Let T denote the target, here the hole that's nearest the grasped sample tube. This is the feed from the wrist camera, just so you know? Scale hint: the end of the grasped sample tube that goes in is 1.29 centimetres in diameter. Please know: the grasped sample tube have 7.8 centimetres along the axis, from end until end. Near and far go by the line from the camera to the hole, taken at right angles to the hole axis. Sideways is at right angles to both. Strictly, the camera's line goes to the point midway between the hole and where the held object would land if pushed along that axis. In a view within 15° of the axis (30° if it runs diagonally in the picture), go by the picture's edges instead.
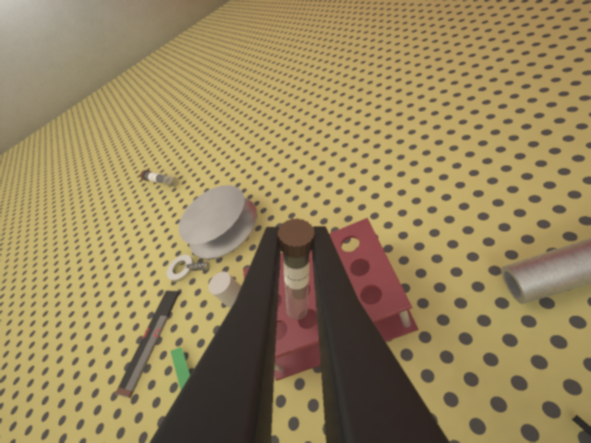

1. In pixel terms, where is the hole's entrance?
[307, 318]

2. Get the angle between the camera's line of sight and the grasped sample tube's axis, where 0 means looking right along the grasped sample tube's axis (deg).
26 deg

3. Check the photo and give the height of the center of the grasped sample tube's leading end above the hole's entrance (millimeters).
13.5 mm

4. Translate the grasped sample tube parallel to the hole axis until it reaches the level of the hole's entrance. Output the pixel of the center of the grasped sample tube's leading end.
[304, 319]

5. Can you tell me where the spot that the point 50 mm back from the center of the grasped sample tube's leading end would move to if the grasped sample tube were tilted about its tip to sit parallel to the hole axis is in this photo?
[261, 269]

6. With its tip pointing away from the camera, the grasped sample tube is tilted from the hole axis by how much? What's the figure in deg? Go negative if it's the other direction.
+13

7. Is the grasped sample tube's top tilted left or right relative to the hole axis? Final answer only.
right

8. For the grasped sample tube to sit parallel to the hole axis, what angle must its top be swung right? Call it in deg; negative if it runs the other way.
-17

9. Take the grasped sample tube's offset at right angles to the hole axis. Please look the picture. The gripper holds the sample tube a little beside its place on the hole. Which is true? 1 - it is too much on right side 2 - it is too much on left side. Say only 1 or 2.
2

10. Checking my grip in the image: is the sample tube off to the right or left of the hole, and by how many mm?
Left, 1.8 mm

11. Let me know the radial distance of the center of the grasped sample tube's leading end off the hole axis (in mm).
2.2 mm
